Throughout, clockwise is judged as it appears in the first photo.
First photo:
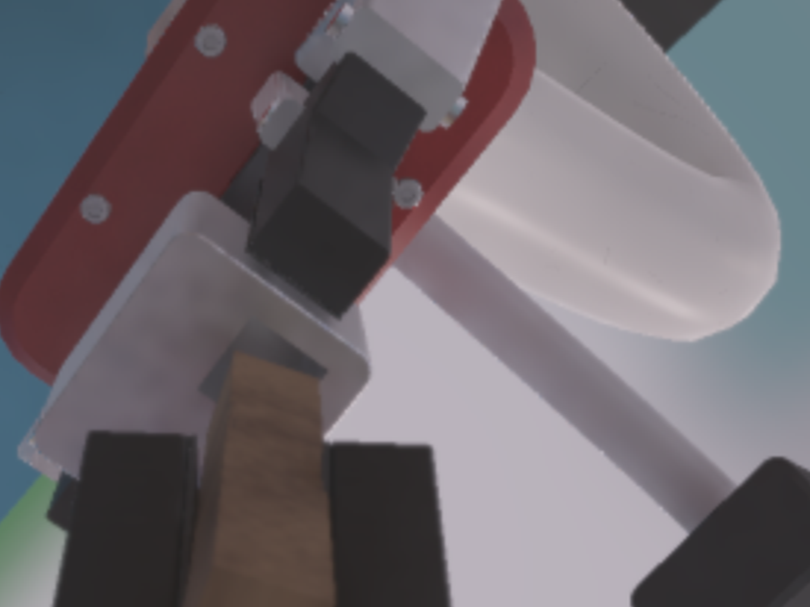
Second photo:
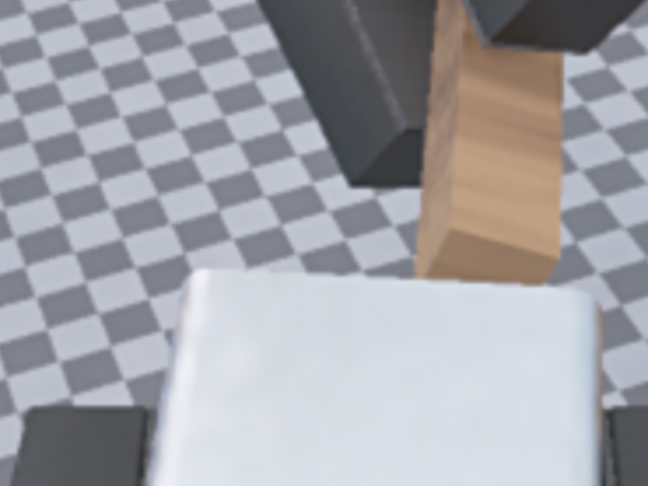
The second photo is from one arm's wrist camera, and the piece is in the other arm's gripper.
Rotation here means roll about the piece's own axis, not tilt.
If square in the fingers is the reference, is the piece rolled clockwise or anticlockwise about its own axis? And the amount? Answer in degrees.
Clockwise, 17°
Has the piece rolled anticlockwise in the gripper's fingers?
No
